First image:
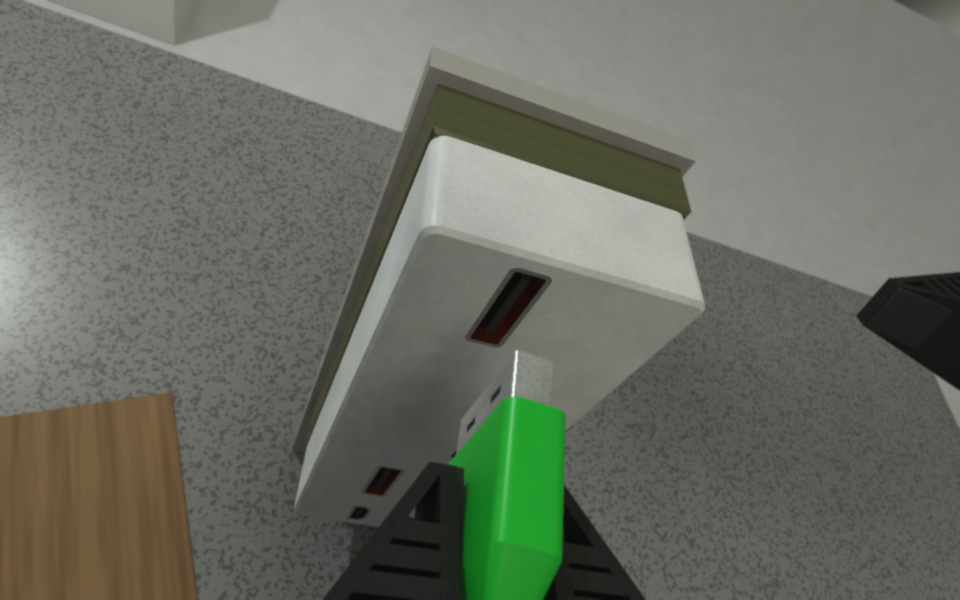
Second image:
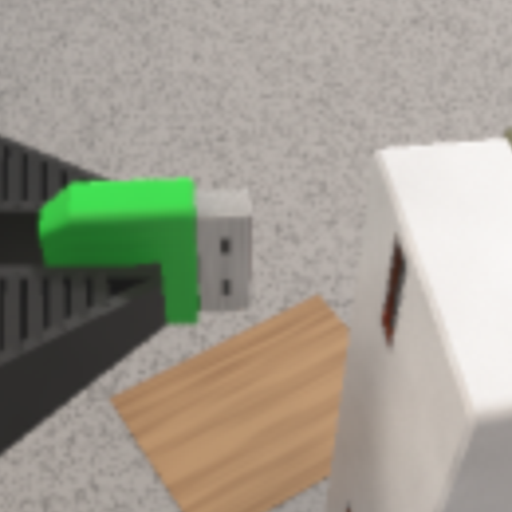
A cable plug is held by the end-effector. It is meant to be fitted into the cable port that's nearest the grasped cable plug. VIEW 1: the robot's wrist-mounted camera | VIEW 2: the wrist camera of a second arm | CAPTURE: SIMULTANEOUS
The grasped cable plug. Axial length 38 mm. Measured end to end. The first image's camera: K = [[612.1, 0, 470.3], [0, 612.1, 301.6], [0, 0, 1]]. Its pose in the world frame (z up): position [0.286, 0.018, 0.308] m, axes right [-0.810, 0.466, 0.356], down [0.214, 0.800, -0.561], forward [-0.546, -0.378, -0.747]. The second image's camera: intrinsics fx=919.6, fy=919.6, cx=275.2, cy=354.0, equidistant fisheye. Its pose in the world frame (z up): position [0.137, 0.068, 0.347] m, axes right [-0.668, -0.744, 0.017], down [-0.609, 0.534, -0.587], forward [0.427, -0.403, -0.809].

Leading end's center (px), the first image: (503,392)
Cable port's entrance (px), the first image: (505,310)
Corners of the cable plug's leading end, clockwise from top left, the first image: (515,348), (554,361), (493,429), (460,419)
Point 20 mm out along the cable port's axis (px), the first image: (505,390)
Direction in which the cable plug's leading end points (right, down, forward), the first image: [0.12, -0.75, 0.64]
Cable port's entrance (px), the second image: (393,295)
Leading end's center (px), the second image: (250,252)
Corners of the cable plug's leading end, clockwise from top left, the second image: (250,188), (252,215), (250,311), (248,284)
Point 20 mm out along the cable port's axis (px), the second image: (293,308)
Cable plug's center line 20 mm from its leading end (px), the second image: (143,256)
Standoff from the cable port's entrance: 27.6 mm
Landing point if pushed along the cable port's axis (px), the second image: (393,235)
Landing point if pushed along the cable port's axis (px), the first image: (503,273)
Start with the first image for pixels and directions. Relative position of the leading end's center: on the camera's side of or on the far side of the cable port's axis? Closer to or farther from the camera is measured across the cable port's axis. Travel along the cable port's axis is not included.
Camera's side
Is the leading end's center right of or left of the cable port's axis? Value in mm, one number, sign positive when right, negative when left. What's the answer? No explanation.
-0.4
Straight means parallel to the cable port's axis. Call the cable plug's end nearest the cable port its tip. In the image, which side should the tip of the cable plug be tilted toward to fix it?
Left
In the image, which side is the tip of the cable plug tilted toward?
Right
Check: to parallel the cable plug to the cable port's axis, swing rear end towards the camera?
No
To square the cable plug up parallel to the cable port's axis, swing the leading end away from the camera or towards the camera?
Towards
